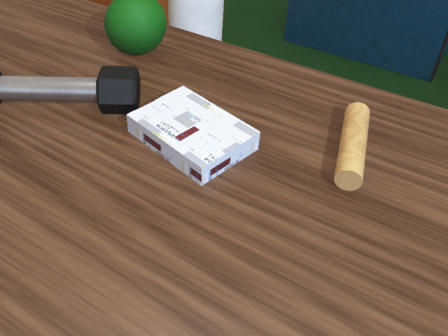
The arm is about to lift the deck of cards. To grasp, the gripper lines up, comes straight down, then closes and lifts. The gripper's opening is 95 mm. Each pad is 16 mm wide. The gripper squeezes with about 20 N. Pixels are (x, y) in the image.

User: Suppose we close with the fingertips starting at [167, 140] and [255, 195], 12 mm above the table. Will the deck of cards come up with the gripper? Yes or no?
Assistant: No
